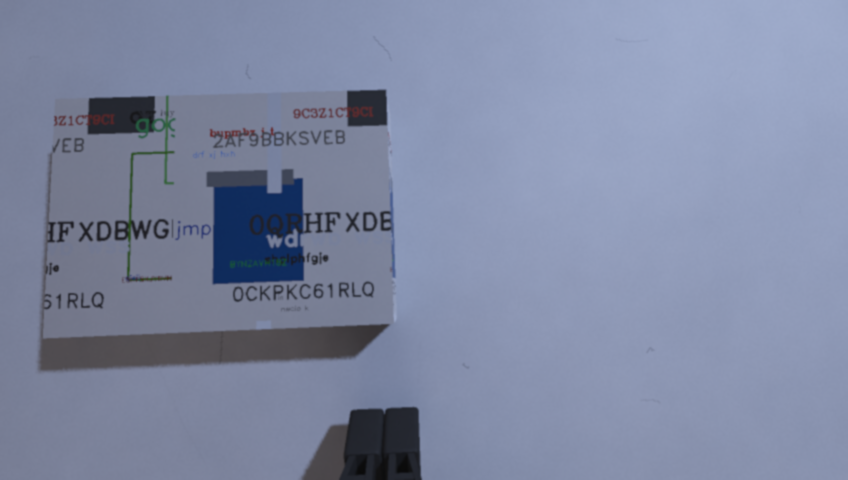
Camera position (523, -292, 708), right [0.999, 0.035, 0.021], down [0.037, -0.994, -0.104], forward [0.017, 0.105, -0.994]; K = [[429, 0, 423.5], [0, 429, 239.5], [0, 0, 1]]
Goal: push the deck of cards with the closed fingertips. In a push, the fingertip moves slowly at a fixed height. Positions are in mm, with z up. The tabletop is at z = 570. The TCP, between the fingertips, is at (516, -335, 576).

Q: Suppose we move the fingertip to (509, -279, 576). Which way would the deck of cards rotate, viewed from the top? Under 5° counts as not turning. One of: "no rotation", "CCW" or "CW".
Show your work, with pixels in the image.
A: The push goes from (386, 431) to (372, 240).
In the image, it goes mostly up.
The center of mass is at (235, 214). Projected to the push's height, it's at (239, 216).
The push's line passes right of the center of mass.
Pushing up, right of the center of mass, turns it counterclockwise.
Answer: CCW
